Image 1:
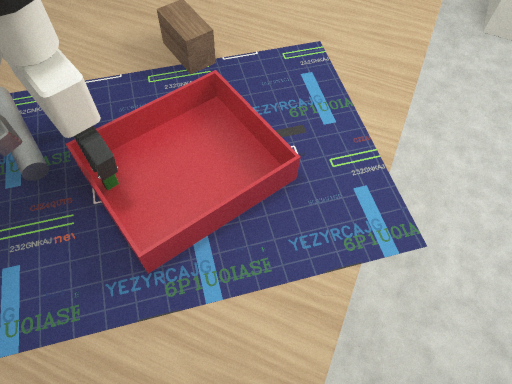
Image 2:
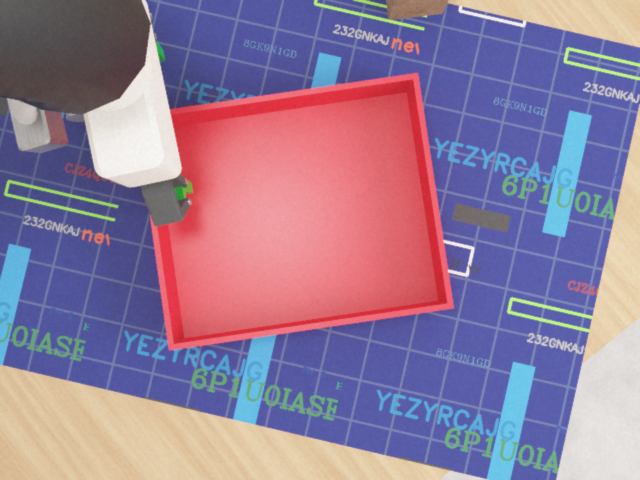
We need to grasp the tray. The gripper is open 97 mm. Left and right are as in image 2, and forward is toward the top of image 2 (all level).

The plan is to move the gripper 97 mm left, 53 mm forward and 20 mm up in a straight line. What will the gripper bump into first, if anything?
The tray
